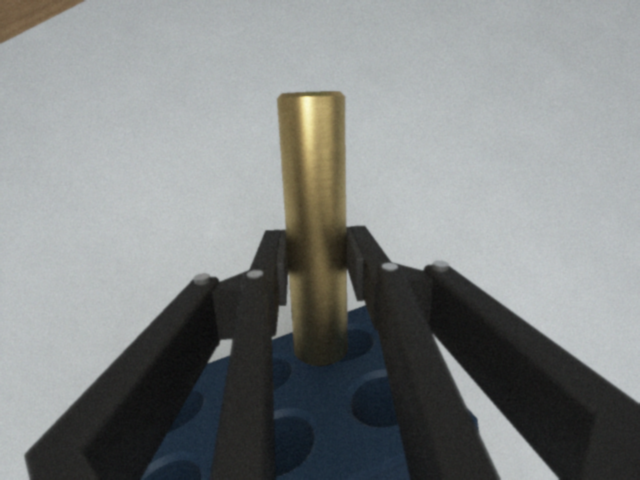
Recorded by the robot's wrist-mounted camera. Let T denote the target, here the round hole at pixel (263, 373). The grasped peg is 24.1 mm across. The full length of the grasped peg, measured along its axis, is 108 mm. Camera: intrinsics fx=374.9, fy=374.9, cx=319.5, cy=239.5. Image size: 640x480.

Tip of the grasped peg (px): [320, 351]
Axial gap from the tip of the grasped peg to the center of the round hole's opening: 4.3 mm
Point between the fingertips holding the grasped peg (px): [316, 245]
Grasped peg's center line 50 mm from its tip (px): [316, 247]
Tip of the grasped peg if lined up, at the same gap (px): [261, 365]
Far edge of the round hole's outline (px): [260, 357]
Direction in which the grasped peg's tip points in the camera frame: [0.03, 0.94, 0.34]
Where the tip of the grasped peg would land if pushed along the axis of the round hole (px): [323, 358]
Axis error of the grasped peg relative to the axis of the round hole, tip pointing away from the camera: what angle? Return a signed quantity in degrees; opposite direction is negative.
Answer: 4
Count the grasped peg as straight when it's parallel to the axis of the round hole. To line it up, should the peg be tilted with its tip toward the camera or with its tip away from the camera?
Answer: Tilt it 4° with its tip toward the camera.
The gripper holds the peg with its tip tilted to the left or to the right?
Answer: The tip is tilted to the left.
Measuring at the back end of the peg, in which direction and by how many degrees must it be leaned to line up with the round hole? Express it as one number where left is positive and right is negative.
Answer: +11°
